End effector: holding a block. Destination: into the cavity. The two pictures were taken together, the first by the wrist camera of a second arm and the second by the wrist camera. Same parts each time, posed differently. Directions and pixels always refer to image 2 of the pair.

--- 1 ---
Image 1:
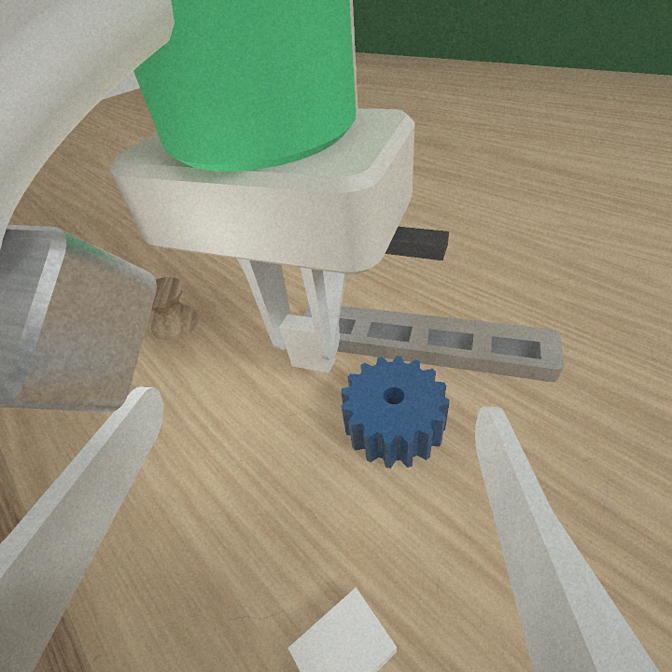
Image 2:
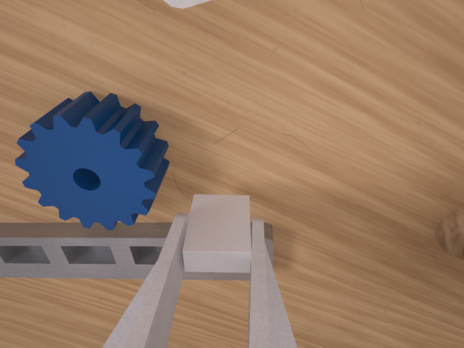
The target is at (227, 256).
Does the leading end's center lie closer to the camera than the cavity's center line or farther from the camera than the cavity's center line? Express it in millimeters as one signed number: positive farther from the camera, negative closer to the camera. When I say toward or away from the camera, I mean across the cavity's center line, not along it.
-32.2
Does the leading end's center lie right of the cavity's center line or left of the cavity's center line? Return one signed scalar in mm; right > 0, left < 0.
-4.8
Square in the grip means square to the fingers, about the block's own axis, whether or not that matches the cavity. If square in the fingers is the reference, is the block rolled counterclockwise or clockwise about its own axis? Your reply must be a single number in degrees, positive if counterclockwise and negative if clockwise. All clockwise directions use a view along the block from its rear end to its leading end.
0.0
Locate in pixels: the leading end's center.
(221, 204)
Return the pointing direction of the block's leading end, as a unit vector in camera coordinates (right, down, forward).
[0.01, -0.55, 0.83]

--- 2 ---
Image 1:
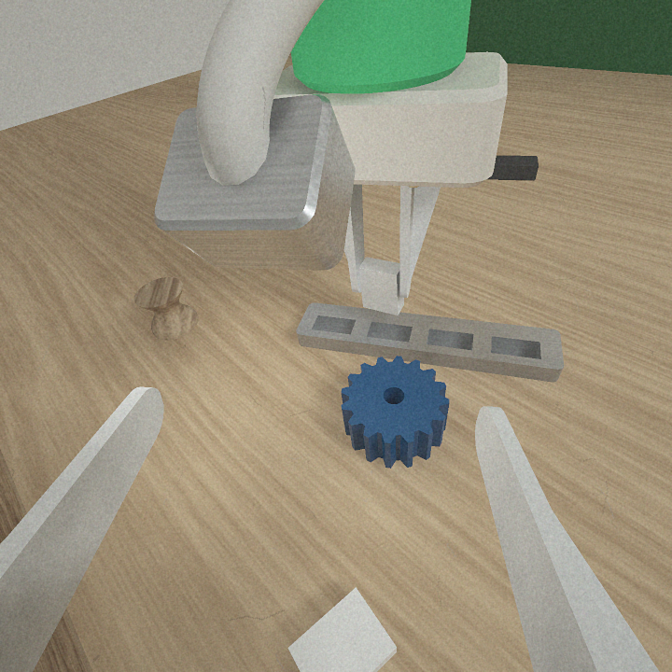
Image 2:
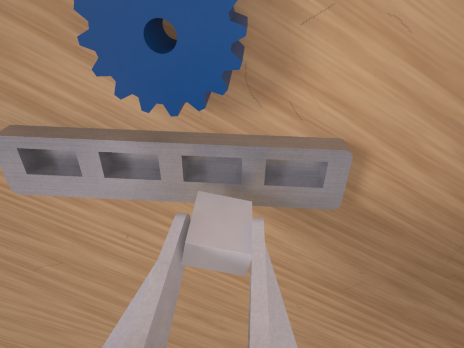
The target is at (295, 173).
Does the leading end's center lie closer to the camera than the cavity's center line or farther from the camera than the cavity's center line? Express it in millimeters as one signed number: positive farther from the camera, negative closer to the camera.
7.6
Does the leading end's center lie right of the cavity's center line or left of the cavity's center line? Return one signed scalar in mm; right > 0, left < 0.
-27.1
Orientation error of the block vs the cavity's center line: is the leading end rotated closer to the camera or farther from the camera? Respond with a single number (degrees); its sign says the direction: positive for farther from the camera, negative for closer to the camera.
2.4
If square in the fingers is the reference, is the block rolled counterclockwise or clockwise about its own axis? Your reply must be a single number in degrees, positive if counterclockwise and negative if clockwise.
-11.0
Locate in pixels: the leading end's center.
(222, 206)
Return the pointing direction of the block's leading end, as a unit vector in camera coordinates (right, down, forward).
[0.04, -0.50, 0.87]

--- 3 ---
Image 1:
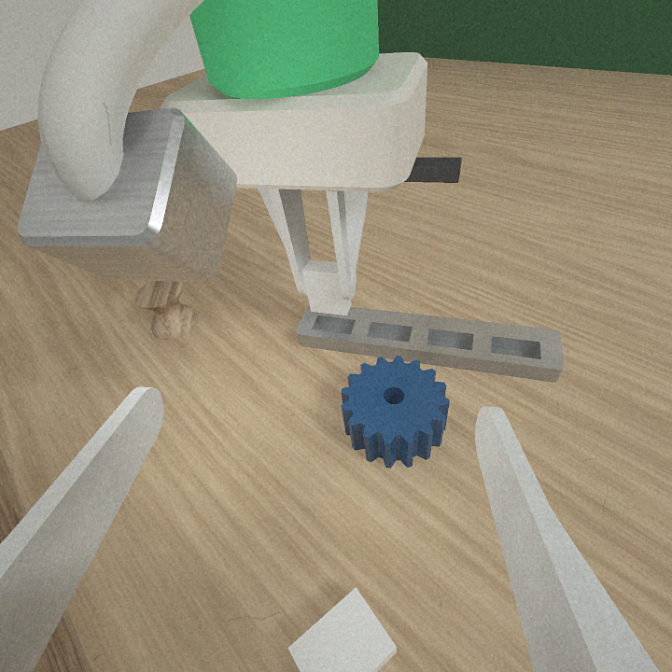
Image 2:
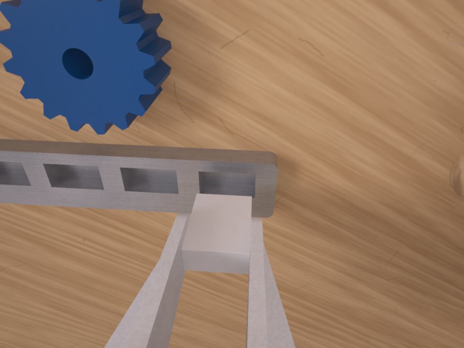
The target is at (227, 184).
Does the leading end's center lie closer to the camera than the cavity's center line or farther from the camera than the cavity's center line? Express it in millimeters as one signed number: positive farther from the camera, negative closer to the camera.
0.0
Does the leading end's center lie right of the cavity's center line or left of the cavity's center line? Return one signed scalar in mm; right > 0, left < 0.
0.0
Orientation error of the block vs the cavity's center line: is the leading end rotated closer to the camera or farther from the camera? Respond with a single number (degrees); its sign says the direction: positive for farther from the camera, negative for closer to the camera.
0.0
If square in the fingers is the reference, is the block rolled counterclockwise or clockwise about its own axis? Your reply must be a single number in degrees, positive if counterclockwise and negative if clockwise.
0.0
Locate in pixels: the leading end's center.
(224, 204)
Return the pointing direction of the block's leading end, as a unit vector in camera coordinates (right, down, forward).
[0.06, -0.55, 0.83]
